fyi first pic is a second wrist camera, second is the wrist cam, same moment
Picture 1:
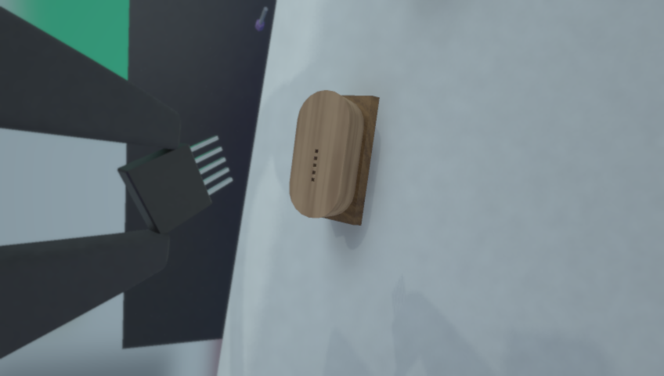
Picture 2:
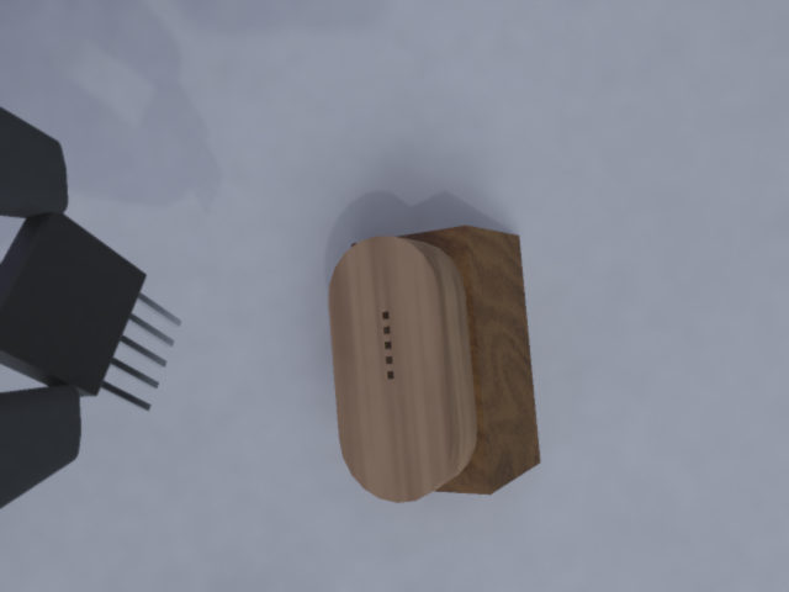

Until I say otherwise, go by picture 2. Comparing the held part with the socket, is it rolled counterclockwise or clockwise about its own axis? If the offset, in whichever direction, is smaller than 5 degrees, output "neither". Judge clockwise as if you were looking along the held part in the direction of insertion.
neither
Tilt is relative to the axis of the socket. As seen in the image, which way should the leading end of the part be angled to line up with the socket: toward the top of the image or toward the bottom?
top
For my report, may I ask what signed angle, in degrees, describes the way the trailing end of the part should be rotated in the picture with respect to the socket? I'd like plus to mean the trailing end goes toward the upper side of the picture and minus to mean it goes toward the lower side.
-30°
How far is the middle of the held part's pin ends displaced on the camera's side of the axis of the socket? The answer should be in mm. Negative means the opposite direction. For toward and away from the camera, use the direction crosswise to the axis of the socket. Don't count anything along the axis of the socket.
-4
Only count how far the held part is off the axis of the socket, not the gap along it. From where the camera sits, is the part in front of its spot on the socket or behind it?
behind
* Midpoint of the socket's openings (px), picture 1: (314, 165)
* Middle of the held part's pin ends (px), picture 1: (224, 158)
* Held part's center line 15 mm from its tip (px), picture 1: (162, 192)
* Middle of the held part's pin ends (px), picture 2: (163, 364)
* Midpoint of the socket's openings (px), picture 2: (387, 345)
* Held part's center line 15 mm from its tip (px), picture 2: (49, 296)
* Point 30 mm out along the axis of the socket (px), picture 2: (273, 361)
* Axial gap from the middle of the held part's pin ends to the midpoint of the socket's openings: 43 mm
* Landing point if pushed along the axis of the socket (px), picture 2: (365, 340)
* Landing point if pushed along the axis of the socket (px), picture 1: (324, 169)
